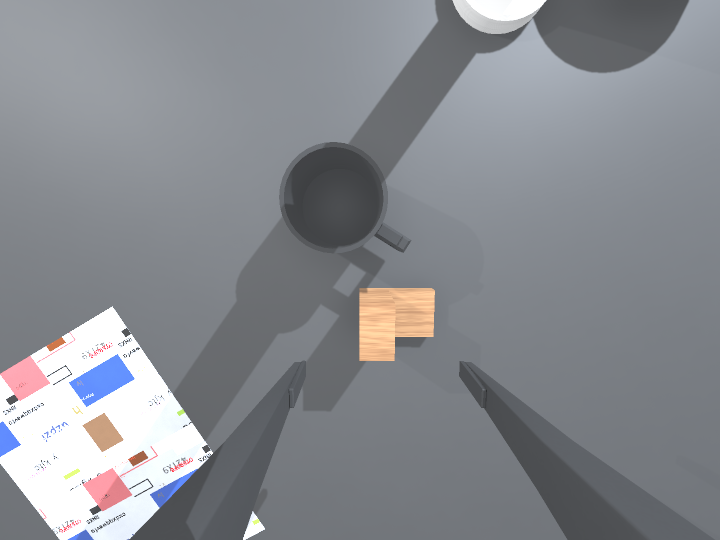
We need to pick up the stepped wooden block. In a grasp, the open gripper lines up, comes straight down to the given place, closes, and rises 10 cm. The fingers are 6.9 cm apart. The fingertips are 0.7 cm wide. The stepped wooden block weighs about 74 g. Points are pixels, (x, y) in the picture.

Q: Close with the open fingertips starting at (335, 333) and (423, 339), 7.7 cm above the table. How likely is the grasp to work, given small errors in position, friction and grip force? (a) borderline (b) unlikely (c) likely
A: b
